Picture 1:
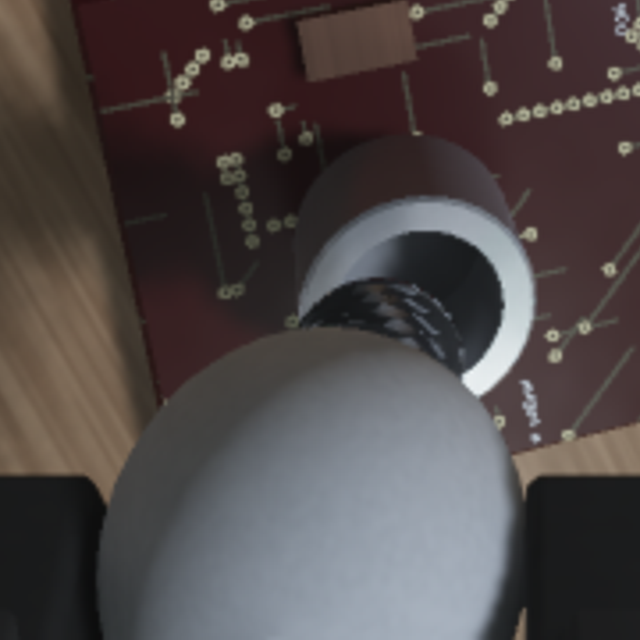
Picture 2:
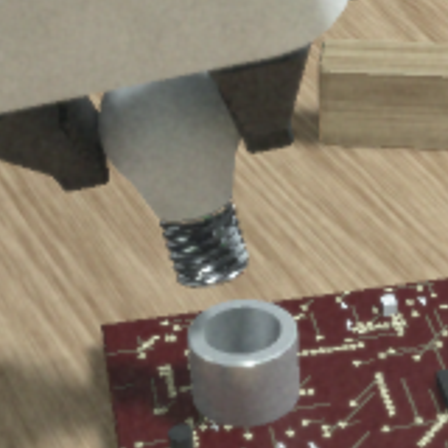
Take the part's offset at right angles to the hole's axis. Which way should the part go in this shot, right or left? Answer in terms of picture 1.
It should go right.
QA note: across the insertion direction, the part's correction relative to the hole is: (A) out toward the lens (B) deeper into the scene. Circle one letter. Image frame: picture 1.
B
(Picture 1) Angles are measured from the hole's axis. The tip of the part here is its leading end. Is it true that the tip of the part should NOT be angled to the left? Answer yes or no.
no
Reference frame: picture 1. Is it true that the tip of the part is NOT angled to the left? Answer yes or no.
yes
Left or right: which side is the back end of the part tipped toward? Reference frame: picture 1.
Left
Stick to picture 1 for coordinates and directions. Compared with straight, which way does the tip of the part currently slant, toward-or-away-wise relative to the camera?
Away from the camera
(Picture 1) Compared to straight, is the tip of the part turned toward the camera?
No
